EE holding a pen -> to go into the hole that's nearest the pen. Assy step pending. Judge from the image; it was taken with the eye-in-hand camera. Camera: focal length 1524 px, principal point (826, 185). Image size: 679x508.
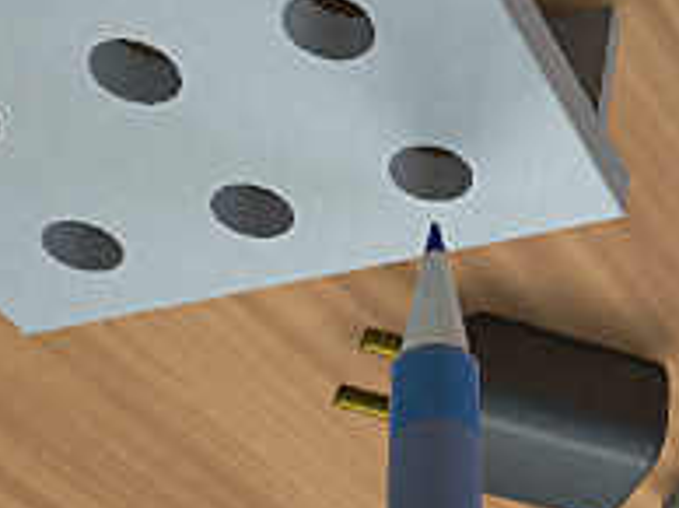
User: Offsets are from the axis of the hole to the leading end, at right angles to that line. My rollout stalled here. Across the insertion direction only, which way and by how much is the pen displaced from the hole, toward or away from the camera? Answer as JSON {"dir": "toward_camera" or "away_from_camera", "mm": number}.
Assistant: {"dir": "away_from_camera", "mm": 4.7}
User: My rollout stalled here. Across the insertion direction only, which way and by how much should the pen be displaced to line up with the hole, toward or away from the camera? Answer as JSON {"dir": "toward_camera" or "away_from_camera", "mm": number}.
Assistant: {"dir": "toward_camera", "mm": 4.7}
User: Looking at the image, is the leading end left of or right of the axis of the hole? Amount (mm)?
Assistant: 1.9 mm right
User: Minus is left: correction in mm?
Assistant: -1.9 mm
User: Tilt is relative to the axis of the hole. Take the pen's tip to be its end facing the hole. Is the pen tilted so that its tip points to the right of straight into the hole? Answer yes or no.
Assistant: no
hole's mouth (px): (431, 174)
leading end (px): (434, 224)
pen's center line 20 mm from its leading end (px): (434, 348)
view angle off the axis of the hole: 48 degrees
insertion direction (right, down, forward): [0.00, -0.73, 0.68]
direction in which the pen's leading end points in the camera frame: [-0.17, -0.73, 0.67]
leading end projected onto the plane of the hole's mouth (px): (440, 200)
